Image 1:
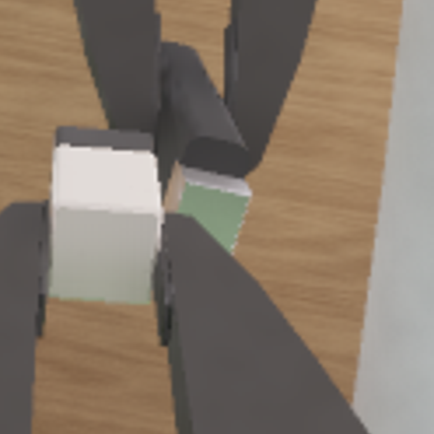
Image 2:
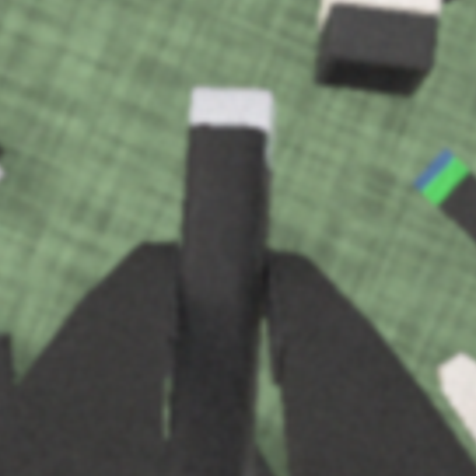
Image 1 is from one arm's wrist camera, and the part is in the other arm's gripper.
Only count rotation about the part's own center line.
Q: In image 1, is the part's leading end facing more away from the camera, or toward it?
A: Toward

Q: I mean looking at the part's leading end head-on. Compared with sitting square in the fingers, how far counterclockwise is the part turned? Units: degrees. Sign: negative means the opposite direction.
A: -9.5

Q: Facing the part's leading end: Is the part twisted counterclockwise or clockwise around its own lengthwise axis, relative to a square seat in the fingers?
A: Clockwise
